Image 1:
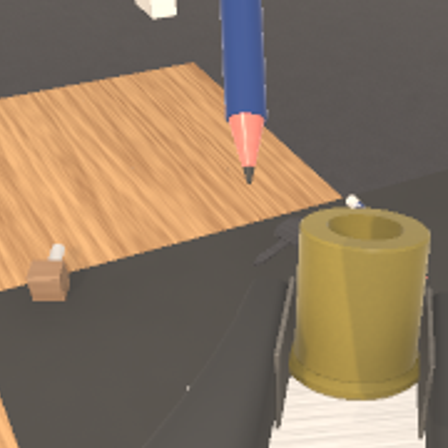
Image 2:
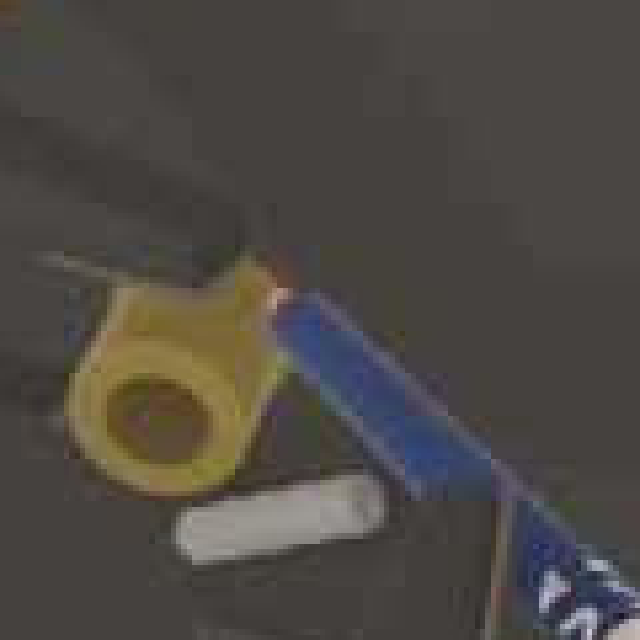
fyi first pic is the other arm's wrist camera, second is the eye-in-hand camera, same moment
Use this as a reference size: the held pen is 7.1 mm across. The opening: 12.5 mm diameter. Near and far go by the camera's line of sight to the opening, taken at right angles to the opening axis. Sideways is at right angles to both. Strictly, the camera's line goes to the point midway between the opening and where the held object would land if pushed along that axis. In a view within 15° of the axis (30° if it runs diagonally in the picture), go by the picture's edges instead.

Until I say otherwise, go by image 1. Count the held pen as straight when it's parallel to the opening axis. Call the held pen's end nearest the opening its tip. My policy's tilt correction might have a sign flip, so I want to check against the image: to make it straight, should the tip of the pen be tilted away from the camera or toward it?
The tip should be tilted away from the camera.
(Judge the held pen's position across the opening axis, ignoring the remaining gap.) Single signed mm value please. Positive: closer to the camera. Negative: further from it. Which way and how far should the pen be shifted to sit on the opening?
14
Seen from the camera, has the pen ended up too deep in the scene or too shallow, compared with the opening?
Too deep
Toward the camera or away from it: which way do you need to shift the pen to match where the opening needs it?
Toward
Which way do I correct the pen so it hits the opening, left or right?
right
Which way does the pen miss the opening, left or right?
left
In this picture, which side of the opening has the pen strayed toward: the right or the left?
It has strayed toward the left.
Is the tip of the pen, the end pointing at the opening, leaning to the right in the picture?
Yes
